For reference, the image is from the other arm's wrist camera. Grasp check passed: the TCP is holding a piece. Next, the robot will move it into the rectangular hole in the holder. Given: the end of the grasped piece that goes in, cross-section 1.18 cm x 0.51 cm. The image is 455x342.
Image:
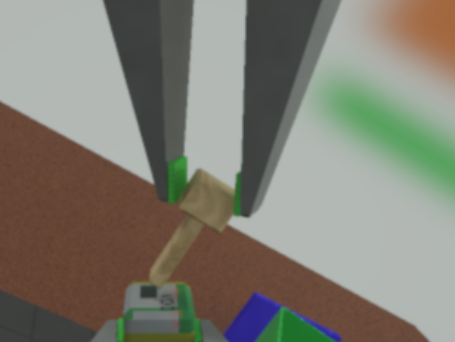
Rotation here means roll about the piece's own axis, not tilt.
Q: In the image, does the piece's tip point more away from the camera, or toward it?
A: away

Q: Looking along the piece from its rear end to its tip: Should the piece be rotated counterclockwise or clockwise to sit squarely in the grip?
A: clockwise

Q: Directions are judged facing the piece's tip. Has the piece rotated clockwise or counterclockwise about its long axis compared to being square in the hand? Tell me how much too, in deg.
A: 29.0° clockwise
